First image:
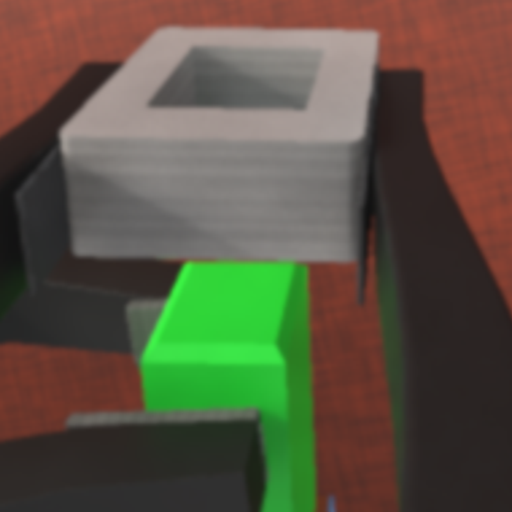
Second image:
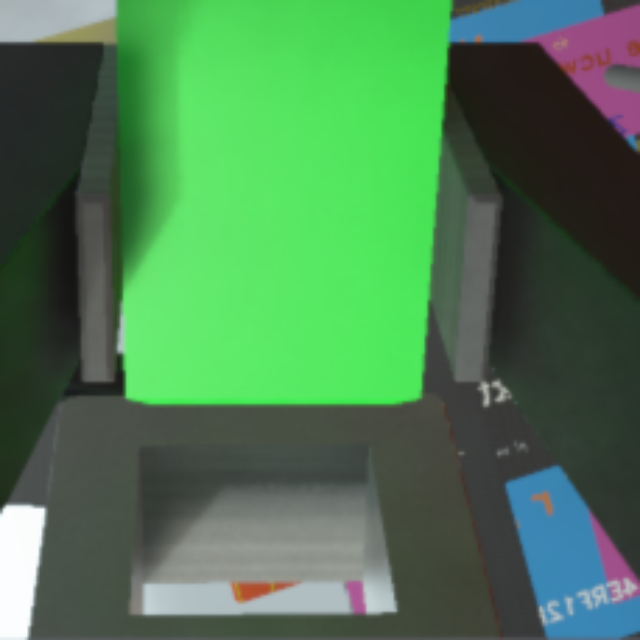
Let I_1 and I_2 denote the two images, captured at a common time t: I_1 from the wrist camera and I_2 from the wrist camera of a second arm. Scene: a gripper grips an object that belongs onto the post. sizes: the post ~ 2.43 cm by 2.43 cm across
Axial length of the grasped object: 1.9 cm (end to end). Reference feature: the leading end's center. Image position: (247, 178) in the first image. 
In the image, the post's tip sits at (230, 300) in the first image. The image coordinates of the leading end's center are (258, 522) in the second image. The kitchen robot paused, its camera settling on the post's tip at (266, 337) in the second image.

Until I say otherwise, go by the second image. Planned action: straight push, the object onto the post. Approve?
No. Shift the object 5 mm nearer to the camera. Then guide it straight on.
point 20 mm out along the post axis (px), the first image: (223, 202)
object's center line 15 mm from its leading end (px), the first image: (244, 98)
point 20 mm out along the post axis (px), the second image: (262, 513)
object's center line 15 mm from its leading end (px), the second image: (257, 635)
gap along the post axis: 25 mm
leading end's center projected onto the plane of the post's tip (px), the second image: (262, 310)
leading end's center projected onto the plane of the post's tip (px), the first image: (254, 301)
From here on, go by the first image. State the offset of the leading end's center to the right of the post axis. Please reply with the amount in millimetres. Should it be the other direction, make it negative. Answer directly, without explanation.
+4
